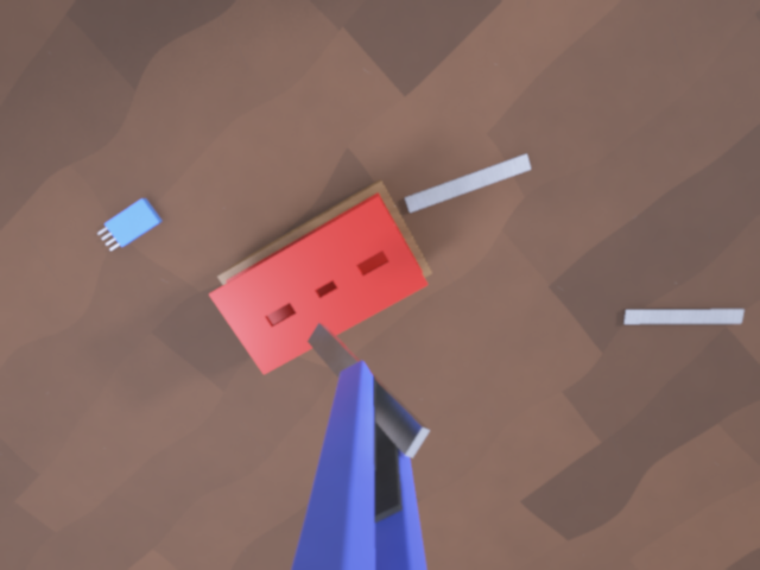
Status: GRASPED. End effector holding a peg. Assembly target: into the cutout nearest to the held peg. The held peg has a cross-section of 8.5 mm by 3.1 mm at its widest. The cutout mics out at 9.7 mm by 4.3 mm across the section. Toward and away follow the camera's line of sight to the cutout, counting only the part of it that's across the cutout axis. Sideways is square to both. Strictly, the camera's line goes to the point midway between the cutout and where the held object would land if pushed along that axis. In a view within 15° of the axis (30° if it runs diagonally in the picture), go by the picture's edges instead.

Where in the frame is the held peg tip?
(316,333)
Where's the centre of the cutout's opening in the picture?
(326,289)
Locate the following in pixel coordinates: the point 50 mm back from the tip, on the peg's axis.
(381,403)
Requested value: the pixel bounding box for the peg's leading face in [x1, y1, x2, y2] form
[306, 322, 325, 344]
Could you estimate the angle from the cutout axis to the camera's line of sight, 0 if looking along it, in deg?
16 deg
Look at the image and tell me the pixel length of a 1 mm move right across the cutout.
2.2
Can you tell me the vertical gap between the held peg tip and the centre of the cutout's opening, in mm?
39.7 mm
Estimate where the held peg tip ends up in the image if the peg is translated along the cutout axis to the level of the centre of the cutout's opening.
(326,303)
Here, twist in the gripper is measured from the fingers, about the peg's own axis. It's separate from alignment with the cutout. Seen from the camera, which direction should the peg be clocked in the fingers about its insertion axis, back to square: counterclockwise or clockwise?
clockwise
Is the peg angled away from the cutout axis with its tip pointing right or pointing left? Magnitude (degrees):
left, 29 deg
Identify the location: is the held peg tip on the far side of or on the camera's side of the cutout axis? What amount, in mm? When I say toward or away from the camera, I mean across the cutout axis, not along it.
far side, 5.9 mm
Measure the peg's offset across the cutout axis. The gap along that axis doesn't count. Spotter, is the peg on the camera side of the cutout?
No
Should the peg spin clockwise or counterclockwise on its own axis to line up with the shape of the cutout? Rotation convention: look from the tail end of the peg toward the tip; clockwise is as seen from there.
clockwise
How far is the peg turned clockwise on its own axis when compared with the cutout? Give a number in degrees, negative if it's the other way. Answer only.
-25
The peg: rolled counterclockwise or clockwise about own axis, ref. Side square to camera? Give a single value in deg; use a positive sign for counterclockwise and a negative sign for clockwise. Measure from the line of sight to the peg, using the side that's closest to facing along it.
19
